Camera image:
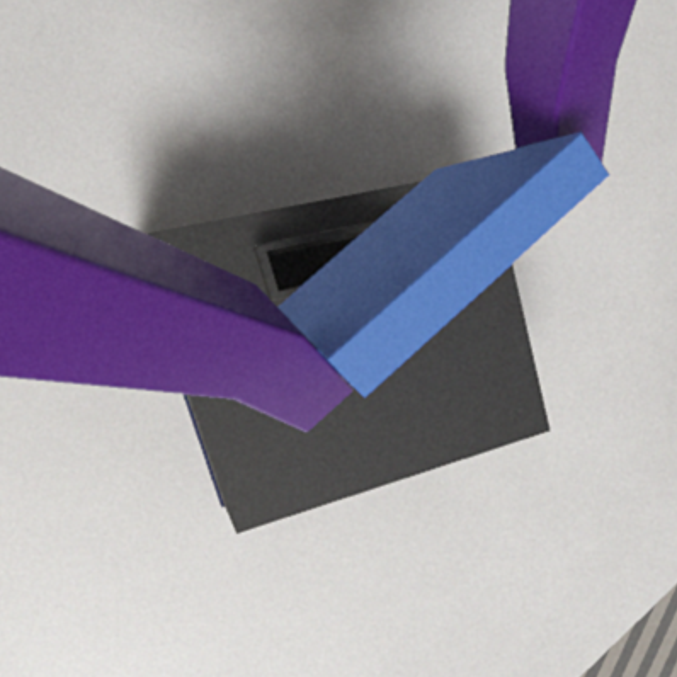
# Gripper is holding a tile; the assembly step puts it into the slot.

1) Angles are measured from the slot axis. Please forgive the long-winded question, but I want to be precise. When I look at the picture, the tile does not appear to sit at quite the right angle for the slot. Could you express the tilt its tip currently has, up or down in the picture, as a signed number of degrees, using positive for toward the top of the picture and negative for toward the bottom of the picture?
+5°
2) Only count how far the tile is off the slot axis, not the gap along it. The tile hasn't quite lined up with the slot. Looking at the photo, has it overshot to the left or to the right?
It has overshot to the left.
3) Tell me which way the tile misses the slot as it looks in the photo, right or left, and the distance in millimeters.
Left, 4.4 millimeters
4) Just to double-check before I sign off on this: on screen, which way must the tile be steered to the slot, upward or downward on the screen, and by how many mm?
Upward, 1.2 mm
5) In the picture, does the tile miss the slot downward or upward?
It misses downward in the picture.
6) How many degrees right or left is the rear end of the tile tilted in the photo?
3° left.
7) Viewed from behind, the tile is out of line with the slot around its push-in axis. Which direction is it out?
Counterclockwise
